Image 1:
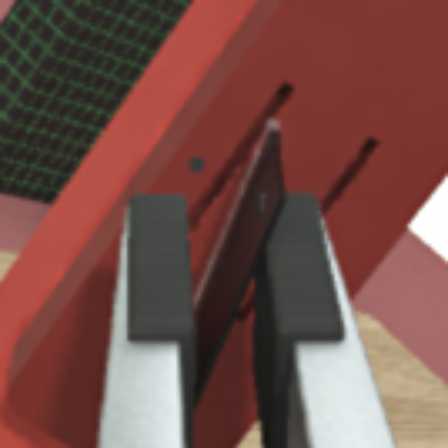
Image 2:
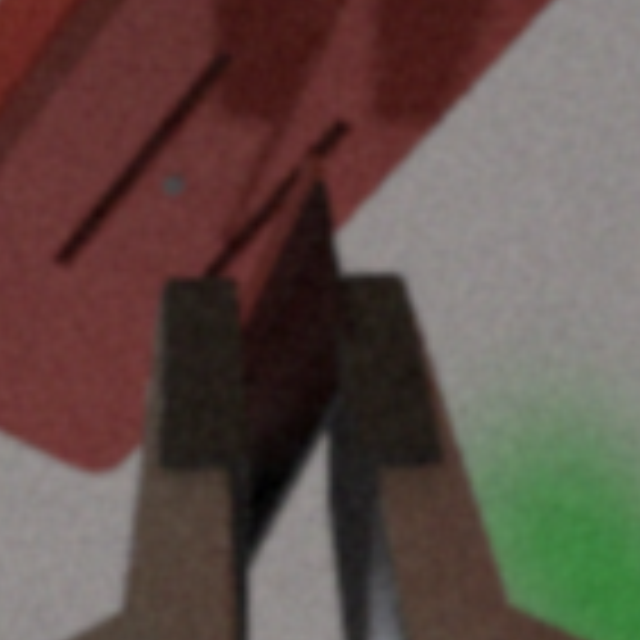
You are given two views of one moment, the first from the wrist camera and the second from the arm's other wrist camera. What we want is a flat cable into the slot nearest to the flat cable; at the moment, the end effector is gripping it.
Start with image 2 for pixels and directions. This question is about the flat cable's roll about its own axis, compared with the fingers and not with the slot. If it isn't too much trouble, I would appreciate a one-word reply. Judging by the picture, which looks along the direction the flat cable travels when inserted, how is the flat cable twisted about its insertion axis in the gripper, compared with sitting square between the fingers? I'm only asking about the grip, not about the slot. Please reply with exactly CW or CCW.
CW
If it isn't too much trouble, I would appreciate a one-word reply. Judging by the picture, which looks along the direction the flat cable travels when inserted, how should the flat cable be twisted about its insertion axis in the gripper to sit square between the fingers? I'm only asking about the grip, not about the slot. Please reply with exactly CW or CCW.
CCW
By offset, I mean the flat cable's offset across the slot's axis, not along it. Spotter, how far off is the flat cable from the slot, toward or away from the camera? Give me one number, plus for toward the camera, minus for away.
+2.4 mm
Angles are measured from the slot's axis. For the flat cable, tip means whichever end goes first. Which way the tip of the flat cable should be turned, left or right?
It should be turned to the right.
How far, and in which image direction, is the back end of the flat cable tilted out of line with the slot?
5.8° to the right
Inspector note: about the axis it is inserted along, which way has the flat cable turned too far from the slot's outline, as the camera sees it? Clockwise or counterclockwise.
counterclockwise
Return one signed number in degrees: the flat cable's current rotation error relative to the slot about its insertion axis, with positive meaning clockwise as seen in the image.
-14.0
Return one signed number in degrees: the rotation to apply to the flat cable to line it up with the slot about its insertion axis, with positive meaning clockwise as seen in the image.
14.0
